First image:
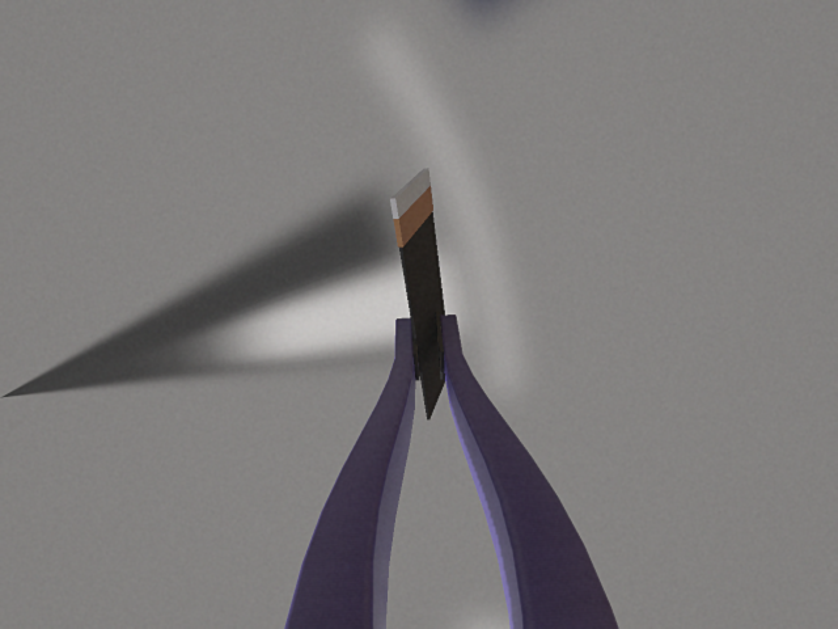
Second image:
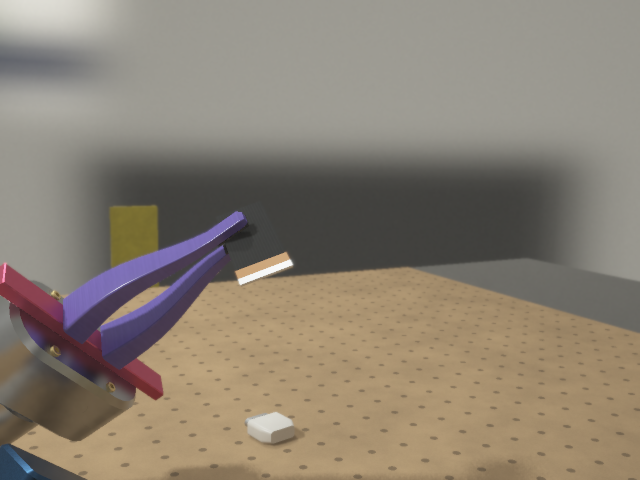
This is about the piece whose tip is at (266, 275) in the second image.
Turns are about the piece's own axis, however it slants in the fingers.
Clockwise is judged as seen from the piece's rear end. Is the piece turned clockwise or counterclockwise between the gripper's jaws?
counterclockwise
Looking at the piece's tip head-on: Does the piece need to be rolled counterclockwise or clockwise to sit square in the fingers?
counterclockwise
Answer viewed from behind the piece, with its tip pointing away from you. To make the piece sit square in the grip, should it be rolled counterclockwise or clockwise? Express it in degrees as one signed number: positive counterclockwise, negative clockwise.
-19
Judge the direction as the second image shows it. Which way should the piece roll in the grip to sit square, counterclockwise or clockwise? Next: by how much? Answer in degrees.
counterclockwise, 19°
